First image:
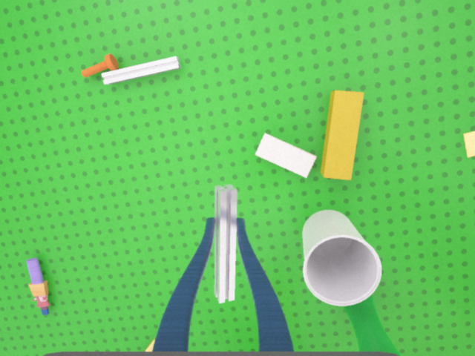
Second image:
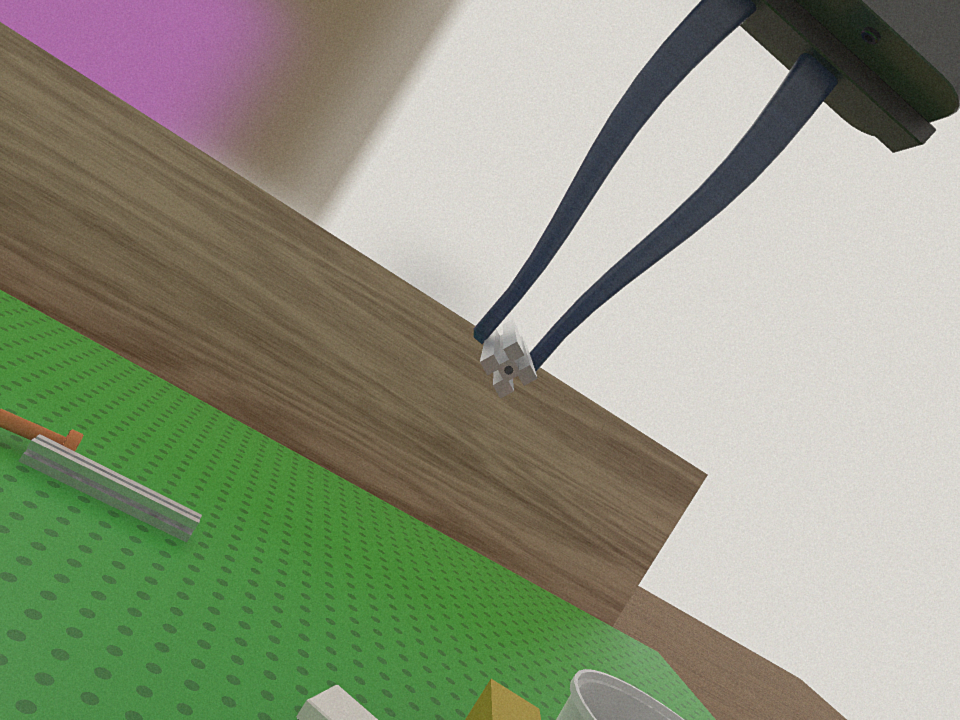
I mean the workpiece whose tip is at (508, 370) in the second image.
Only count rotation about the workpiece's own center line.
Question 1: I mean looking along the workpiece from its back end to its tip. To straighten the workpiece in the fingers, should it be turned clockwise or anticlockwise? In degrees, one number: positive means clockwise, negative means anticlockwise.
21
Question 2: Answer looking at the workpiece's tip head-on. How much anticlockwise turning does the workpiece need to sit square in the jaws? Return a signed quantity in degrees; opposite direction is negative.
21
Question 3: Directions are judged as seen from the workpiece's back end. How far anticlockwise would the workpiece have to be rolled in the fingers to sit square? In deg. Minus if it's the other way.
-21
